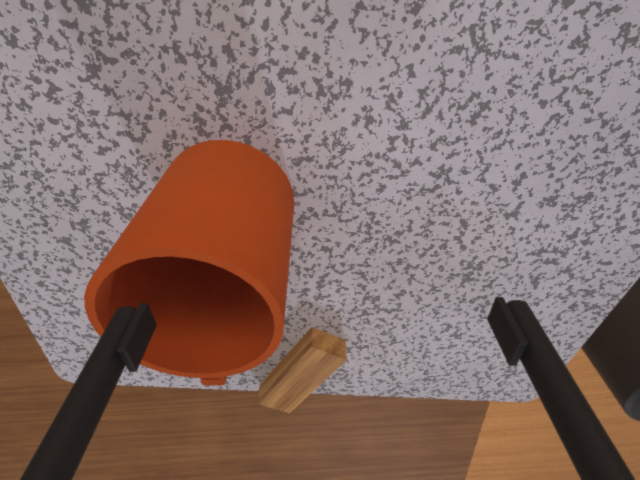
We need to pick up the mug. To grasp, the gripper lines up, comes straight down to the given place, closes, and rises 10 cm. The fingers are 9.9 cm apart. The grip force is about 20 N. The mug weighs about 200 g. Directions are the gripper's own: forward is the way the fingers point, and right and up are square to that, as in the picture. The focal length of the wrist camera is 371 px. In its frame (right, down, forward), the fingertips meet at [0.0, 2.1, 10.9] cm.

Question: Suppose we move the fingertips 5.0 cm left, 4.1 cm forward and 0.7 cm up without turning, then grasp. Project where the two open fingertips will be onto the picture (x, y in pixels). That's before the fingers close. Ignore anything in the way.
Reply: [51, 218] and [318, 214]

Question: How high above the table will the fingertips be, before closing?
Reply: 6.6 cm

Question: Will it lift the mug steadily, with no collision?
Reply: No.
